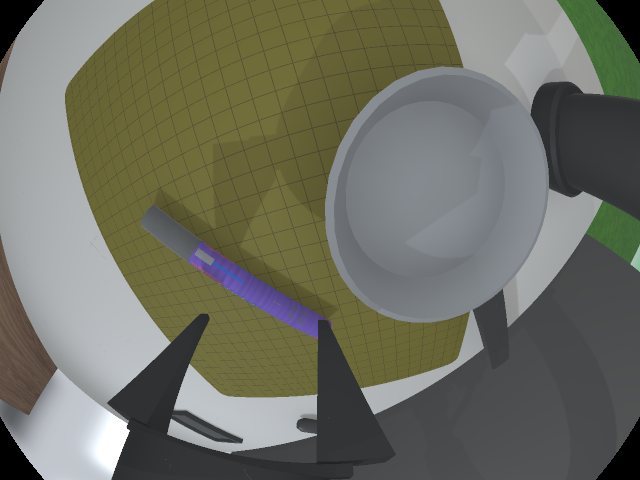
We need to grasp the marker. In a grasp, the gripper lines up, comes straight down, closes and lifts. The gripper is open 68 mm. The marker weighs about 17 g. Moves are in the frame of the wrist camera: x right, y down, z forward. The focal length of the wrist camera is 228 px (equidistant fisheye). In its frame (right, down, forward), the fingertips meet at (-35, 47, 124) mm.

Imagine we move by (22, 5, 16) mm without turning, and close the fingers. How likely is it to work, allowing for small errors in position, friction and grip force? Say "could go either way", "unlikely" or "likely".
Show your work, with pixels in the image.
Open fingertips: (248, 319) and (351, 320)
Their height above the table: 13 mm
Way in: clear.
The fingers overlap it by 3 mm from their tips.
They meet a corner or a slope.
That's too steep for friction to hold.
Answer: unlikely
